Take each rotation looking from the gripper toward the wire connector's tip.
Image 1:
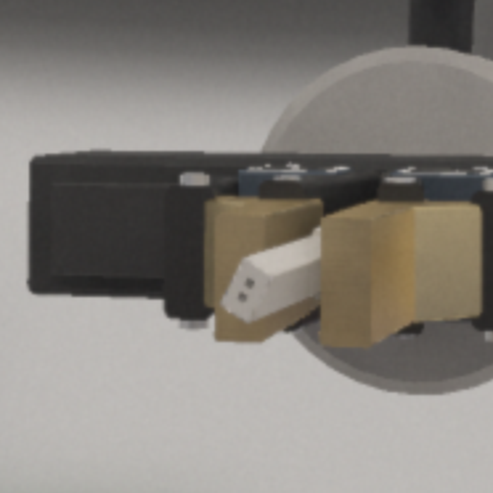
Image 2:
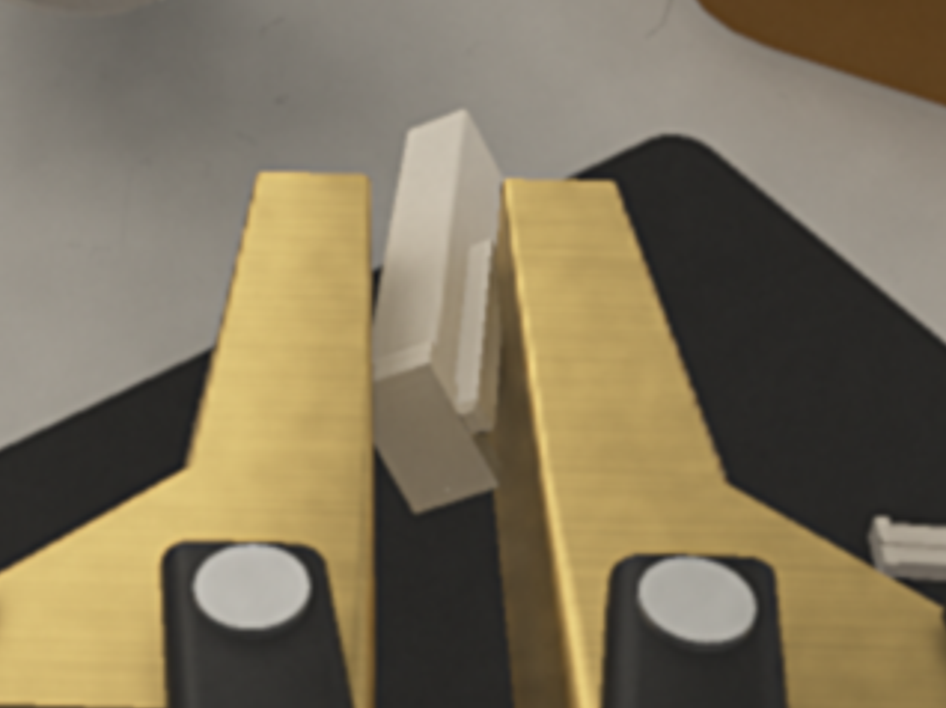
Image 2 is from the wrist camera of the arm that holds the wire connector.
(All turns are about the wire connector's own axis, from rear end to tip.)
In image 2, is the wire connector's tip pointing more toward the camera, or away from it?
Away
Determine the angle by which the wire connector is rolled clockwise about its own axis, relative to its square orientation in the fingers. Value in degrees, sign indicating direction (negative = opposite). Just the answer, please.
-29
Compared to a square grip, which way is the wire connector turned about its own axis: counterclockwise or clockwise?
Counterclockwise
